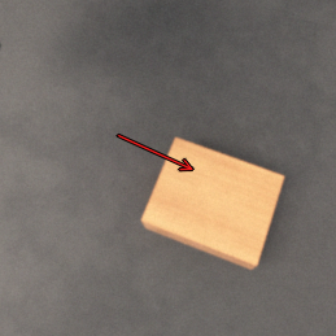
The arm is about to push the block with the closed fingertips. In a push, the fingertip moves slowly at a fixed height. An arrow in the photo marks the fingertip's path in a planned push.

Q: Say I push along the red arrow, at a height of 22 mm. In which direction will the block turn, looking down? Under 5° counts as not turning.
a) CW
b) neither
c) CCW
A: a
